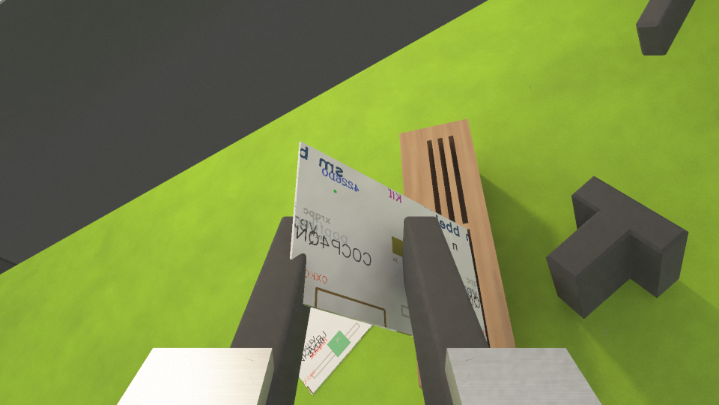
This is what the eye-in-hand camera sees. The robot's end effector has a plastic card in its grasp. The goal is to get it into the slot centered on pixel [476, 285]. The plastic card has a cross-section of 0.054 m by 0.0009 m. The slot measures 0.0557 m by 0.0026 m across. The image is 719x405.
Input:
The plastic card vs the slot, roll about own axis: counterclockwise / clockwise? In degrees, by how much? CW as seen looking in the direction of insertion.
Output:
0 degrees

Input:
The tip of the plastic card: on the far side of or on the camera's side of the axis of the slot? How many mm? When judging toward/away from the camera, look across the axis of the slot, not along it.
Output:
camera's side, 5 mm

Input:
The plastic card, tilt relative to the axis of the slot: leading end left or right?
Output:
right

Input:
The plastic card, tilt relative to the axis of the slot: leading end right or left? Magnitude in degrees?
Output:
right, 32 degrees

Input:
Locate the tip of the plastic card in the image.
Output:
(476, 288)

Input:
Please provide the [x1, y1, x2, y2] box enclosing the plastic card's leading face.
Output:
[465, 231, 489, 354]

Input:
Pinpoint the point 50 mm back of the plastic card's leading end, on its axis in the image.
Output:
(384, 249)

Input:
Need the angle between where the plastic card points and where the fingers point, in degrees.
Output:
68 degrees

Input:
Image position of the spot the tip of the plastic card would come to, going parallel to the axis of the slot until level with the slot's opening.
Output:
(478, 297)

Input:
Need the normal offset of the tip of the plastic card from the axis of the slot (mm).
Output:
5 mm
